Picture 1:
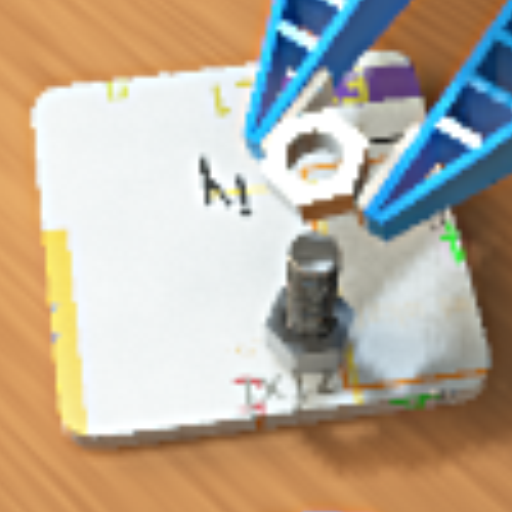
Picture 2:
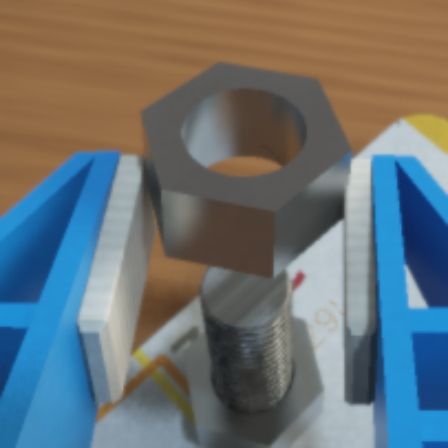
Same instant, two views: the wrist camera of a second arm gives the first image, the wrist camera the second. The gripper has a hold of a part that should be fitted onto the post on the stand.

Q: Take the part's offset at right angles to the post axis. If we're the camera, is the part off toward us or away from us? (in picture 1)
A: away from us

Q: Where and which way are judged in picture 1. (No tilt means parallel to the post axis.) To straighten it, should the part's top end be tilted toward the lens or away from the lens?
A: Away from the lens, 10 degrees.

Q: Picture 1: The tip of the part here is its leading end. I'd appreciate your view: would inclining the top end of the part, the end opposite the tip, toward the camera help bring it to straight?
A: No

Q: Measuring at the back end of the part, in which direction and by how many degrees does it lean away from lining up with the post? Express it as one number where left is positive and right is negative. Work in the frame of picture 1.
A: +8°

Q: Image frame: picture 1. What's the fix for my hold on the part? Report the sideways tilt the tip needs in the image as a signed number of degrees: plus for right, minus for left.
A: -8°
